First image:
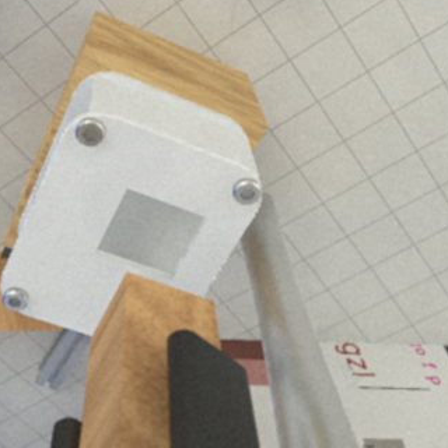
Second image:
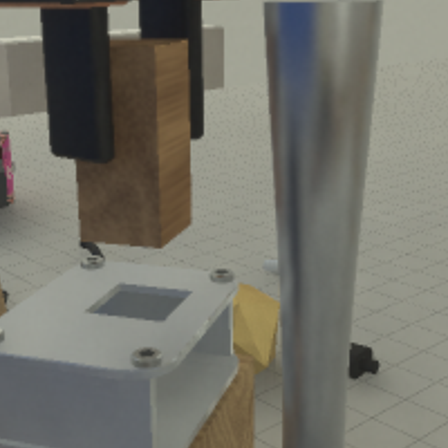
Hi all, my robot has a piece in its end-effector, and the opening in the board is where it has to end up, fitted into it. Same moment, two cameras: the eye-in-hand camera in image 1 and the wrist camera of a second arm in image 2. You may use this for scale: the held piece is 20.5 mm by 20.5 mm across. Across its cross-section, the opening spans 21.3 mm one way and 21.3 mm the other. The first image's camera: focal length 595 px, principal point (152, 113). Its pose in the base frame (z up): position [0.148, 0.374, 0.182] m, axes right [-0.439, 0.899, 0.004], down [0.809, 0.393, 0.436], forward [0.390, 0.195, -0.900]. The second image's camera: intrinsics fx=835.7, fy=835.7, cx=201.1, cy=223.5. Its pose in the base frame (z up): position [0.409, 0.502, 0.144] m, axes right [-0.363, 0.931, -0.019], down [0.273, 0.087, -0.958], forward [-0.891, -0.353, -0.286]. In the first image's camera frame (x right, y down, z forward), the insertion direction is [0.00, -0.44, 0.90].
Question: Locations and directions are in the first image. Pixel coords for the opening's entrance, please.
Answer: (150, 236)

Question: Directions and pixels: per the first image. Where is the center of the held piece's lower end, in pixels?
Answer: (151, 318)

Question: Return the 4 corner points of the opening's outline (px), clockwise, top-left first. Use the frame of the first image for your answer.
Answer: (127, 188), (208, 217), (171, 280), (94, 253)

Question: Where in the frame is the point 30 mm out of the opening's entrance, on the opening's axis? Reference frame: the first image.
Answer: (150, 329)

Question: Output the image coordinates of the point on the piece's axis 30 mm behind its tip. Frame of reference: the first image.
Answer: (152, 446)

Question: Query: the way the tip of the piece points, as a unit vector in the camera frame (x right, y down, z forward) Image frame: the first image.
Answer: [-0.01, -0.43, 0.90]

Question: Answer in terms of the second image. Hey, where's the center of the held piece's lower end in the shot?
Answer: (137, 232)

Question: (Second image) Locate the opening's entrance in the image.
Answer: (139, 301)

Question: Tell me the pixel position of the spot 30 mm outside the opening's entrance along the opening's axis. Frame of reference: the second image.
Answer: (134, 187)

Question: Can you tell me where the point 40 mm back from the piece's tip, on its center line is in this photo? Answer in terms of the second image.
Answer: (131, 65)

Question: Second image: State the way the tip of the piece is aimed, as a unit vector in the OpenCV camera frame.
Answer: [0.02, 0.96, 0.28]

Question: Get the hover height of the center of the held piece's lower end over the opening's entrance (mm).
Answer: 21 mm

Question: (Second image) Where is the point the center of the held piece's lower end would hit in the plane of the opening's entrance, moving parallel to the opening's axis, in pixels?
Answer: (141, 311)

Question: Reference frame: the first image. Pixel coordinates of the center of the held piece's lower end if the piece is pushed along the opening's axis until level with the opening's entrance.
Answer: (151, 257)

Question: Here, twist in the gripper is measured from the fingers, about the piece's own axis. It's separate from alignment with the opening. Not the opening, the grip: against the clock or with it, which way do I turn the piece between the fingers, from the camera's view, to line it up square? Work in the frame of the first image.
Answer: with

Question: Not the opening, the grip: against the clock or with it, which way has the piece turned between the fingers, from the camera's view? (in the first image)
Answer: against

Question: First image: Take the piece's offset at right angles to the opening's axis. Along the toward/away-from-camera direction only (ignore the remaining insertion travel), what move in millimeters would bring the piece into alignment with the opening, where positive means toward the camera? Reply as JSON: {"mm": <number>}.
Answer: {"mm": 7}

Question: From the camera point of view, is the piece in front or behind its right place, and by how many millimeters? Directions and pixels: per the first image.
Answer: Behind, 7 mm
